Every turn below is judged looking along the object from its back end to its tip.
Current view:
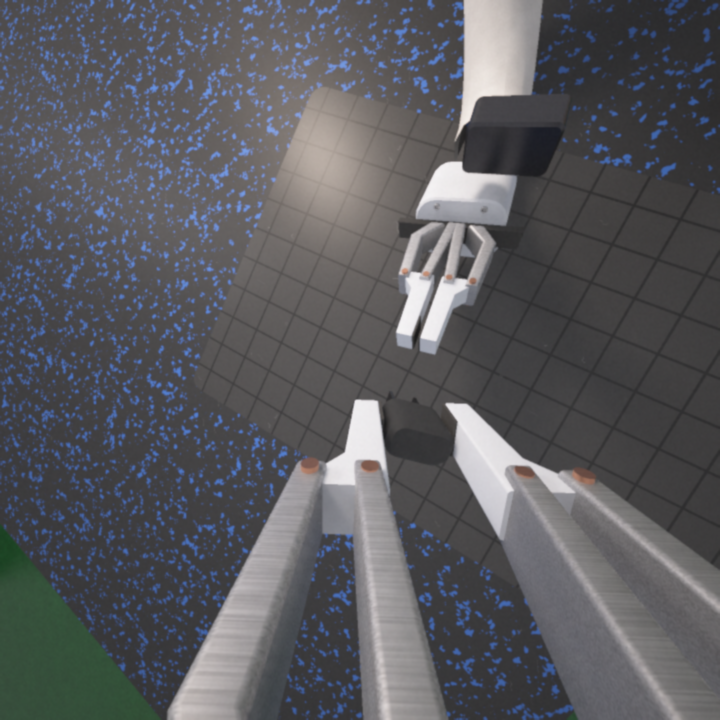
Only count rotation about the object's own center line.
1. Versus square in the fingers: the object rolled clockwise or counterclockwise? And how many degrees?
clockwise, 15°
